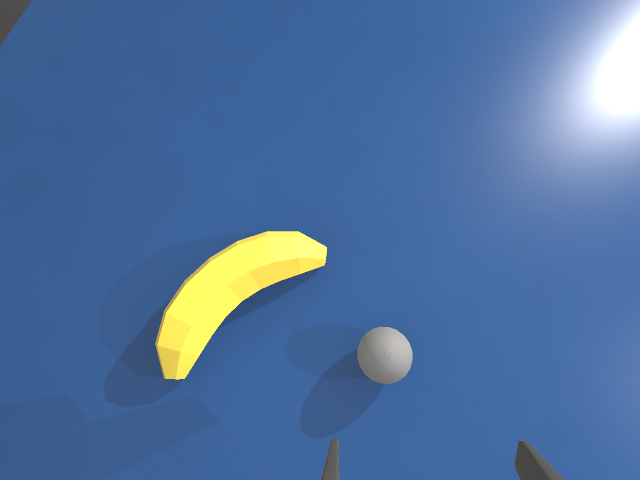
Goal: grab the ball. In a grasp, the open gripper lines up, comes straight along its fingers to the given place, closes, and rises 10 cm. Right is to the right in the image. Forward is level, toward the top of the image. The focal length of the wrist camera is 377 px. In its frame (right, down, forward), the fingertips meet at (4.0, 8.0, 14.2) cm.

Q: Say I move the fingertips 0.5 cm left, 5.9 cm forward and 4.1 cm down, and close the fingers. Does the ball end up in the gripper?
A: No.

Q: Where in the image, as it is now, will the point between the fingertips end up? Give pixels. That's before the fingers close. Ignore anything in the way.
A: (387, 310)

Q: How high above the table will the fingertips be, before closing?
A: 3.6 cm
